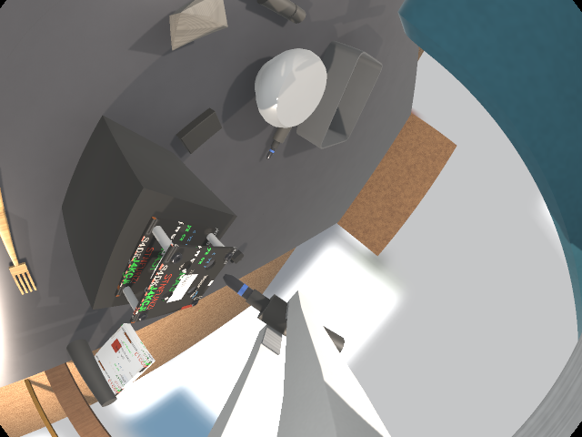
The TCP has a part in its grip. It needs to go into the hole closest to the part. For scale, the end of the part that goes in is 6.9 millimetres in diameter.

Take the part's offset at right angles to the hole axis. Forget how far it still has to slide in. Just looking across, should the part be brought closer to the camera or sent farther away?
closer
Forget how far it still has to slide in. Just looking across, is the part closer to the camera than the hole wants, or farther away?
farther away
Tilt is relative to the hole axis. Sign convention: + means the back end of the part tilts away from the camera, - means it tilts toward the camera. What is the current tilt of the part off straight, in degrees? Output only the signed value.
+12.2
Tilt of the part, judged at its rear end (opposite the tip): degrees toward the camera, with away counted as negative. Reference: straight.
-12.2°
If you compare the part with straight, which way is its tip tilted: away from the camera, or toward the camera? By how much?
Toward the camera, 12.2 degrees
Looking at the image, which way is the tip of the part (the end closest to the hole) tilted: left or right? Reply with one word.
left
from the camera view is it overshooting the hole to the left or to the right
to the right
